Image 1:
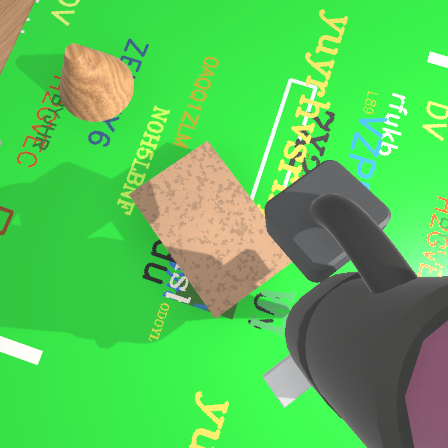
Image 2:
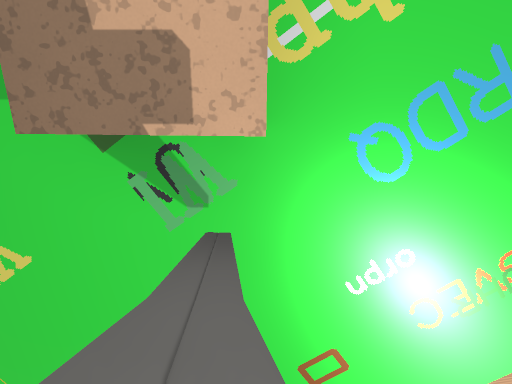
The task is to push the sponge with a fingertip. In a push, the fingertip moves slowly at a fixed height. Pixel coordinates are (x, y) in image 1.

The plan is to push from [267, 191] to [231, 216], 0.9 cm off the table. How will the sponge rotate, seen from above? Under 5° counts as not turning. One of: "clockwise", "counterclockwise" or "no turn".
no turn
